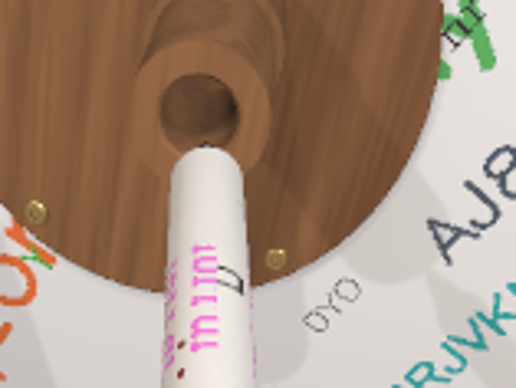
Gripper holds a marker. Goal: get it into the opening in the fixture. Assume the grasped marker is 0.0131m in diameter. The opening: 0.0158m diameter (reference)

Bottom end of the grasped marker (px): [206, 145]
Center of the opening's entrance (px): [198, 119]
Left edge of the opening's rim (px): [160, 110]
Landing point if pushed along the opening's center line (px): [210, 122]
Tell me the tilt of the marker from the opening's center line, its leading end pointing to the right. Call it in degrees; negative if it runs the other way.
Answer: -5
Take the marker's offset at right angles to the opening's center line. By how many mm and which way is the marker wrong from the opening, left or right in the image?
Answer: 2.5 mm right
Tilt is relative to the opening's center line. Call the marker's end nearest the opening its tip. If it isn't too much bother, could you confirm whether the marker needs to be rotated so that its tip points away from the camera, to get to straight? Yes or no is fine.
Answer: Yes
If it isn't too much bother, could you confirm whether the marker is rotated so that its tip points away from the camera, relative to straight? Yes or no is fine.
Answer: No
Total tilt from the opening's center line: 5°
